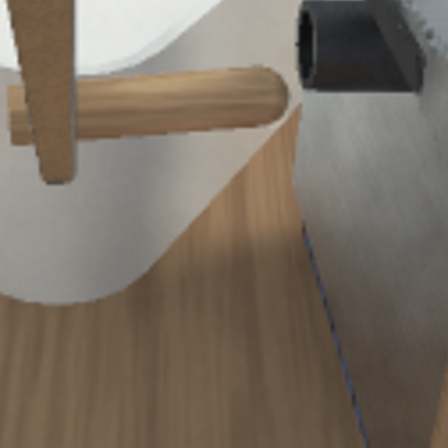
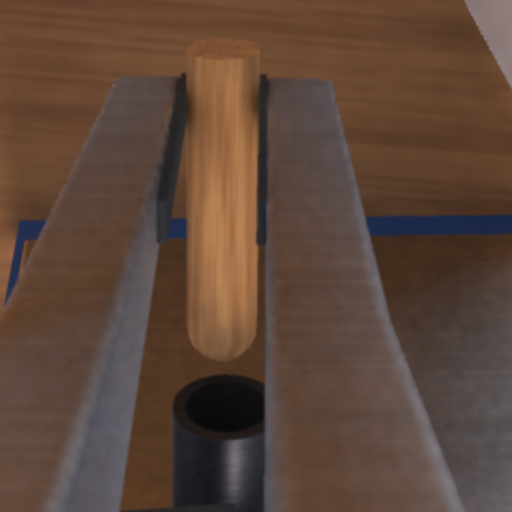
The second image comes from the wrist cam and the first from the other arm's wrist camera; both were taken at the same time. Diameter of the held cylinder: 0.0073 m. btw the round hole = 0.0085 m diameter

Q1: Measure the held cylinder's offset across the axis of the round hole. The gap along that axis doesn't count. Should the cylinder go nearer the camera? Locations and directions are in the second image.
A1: Yes
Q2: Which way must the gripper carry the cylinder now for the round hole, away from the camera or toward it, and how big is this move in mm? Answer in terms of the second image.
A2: Toward the camera, 7 mm.
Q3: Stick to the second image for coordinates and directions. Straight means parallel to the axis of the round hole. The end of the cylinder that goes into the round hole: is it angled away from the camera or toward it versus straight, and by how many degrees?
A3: Toward the camera, 6°
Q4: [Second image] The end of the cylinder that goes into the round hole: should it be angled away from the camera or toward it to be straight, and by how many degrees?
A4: Away from the camera, 6°
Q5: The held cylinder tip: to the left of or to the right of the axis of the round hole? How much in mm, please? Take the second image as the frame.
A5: 1 mm left
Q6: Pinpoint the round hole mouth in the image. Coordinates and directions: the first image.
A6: (305, 44)
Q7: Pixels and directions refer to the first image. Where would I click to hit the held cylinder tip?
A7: (288, 94)
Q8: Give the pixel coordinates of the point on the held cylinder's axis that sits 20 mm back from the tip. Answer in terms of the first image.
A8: (125, 106)
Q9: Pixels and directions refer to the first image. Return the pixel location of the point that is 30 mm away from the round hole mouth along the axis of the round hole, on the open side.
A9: (55, 41)
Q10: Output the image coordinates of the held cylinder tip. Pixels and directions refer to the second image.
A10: (221, 355)
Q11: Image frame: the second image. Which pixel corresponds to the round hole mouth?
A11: (226, 406)
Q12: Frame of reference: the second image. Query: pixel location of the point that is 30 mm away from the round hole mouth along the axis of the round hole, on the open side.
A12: (230, 141)
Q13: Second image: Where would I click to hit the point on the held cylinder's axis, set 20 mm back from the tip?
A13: (222, 180)
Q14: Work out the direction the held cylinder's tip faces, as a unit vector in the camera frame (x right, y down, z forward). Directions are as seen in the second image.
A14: [-0.01, 0.96, 0.29]
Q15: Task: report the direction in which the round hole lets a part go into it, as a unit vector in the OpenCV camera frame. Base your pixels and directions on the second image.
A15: [-0.02, 0.92, 0.38]
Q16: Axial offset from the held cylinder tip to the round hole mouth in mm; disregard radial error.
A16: 1 mm
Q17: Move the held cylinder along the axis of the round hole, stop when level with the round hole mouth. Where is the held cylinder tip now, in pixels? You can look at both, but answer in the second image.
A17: (221, 367)
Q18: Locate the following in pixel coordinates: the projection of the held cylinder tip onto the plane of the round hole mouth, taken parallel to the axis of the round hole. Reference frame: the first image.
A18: (300, 94)
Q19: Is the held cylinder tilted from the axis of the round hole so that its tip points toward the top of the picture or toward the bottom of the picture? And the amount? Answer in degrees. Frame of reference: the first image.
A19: 5° up
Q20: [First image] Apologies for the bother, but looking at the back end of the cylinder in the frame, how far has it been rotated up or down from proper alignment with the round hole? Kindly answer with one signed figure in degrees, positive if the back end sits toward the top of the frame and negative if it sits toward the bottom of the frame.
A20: -5°
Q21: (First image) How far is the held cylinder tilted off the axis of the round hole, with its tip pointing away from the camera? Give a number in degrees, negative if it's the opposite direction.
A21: -3
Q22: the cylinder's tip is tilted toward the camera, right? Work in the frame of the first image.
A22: yes
